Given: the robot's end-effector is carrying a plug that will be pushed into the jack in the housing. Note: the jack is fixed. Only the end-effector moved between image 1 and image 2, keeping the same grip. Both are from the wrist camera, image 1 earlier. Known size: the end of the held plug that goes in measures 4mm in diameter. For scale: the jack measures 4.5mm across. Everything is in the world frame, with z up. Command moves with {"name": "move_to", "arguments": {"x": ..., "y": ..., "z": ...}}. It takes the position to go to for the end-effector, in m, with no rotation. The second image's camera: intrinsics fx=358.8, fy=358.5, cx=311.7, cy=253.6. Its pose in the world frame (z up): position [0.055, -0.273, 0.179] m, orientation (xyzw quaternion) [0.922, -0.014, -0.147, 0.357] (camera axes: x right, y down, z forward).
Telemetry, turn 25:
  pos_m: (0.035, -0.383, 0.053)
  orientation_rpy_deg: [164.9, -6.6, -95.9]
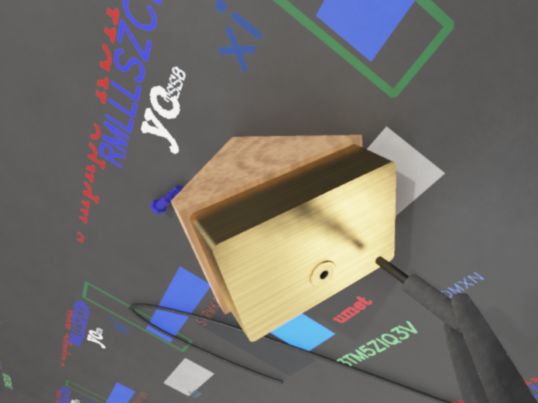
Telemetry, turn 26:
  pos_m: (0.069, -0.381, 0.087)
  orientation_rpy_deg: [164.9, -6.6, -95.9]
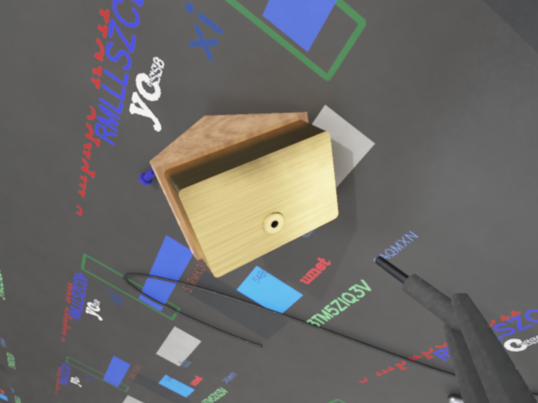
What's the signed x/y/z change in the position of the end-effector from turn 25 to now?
(0.034, 0.002, 0.034)
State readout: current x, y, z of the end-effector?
(0.069, -0.381, 0.087)
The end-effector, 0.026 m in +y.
{"name": "move_to", "arguments": {"x": 0.069, "y": -0.355, "z": 0.087}}
